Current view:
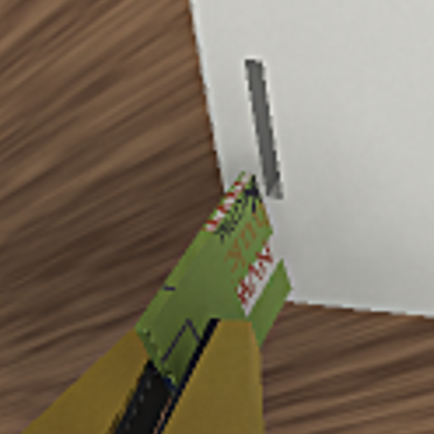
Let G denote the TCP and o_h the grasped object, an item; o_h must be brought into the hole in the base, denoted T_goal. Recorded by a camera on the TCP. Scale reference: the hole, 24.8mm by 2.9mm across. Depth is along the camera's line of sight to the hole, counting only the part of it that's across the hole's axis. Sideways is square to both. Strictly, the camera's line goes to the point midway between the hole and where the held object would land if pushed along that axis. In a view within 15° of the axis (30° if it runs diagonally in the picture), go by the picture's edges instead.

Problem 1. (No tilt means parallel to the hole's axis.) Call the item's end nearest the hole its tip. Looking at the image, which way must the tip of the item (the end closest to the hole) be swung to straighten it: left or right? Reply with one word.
left
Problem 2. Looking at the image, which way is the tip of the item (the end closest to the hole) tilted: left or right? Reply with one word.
right
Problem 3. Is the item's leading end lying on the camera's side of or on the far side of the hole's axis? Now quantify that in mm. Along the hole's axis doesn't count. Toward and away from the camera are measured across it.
far side, 10.9 mm
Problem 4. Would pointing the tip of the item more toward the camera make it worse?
Yes
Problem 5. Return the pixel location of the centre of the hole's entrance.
(264, 132)
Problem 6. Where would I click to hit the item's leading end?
(268, 232)
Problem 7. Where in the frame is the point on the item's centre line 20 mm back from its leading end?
(211, 325)
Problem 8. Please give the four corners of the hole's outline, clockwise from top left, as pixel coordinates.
(244, 59), (262, 60), (283, 199), (267, 197)
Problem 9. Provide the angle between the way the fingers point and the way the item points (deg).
15 degrees
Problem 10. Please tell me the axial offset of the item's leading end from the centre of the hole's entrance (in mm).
7.2 mm
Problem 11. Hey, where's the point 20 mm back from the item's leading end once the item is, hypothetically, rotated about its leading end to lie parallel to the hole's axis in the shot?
(221, 319)
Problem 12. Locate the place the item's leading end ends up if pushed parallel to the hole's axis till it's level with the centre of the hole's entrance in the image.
(282, 206)
